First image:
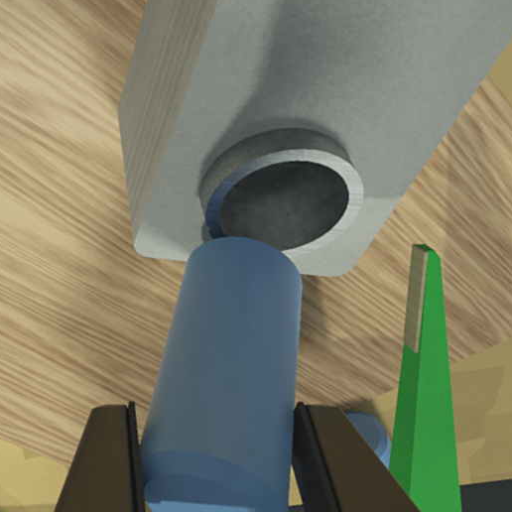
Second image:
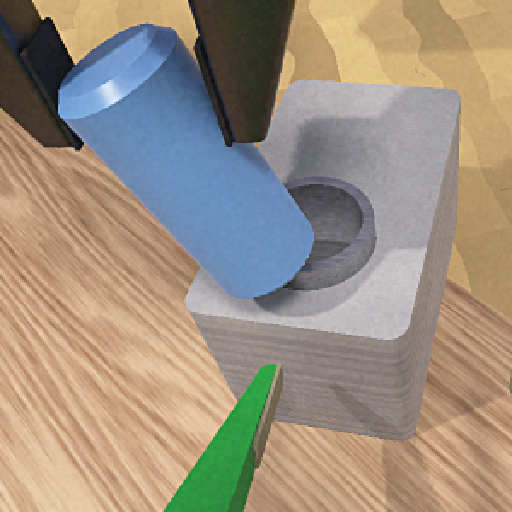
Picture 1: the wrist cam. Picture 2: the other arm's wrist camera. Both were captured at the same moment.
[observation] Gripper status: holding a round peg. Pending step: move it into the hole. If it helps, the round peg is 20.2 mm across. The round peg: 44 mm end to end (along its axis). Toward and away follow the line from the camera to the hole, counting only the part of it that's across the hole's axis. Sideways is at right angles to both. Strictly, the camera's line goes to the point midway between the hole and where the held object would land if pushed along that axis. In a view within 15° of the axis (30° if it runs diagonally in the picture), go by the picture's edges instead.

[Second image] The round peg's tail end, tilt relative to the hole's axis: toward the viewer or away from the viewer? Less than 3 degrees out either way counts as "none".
Away
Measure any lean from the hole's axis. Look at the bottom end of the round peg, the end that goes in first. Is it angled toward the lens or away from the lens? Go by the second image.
toward
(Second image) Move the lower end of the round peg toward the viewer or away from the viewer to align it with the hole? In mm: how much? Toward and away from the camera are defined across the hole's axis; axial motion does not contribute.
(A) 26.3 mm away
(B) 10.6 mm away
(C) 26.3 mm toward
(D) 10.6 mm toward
B
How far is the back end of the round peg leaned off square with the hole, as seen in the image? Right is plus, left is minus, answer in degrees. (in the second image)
-18°
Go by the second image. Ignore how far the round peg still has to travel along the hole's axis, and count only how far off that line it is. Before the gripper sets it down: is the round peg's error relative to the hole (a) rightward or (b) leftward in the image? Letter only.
b
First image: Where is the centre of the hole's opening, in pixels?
[283, 209]
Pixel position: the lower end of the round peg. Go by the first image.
[243, 271]
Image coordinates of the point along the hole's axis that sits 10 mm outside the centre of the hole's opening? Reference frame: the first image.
[300, 253]
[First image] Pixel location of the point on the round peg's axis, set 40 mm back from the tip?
[209, 481]
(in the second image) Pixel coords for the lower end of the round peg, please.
[271, 261]
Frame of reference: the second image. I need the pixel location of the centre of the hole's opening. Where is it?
[308, 221]
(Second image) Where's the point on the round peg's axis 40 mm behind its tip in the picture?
[126, 83]
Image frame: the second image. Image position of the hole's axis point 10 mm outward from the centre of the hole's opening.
[300, 184]
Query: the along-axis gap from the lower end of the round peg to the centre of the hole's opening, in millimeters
2.8 mm
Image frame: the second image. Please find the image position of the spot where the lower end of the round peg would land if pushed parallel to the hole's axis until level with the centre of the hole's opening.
[274, 271]
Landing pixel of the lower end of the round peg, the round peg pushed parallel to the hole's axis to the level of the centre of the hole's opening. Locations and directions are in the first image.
[239, 259]
